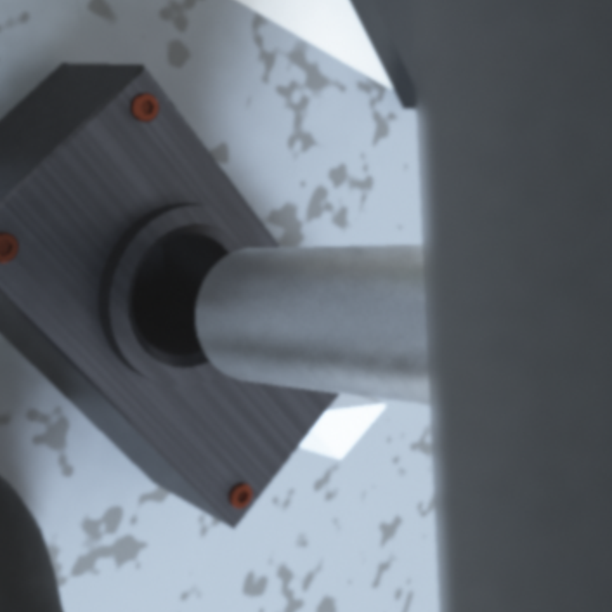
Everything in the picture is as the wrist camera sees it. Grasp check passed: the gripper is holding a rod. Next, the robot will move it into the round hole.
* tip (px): (253, 314)
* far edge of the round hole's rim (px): (241, 311)
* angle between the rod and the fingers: 38.2 degrees
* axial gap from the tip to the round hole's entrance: 19.6 mm
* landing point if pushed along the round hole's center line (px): (193, 295)
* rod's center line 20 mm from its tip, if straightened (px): (323, 336)
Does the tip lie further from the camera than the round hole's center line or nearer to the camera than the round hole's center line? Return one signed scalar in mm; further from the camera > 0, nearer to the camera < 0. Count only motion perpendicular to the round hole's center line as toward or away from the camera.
0.0
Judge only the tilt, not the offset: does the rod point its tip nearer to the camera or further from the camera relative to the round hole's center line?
further
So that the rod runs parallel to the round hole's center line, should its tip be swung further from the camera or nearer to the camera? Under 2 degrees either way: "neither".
nearer
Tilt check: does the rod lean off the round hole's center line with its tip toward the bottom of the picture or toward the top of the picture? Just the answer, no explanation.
down
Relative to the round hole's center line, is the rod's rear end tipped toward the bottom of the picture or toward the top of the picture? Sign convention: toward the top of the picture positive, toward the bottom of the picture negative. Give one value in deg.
7.9
